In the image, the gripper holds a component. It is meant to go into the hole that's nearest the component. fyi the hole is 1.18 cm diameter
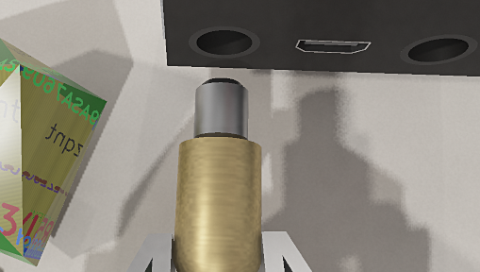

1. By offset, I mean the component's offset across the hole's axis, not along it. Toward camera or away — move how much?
5 mm toward the camera.

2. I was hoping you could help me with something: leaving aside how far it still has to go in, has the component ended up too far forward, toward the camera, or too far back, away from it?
back

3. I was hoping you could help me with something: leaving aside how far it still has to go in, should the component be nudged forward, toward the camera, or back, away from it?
forward
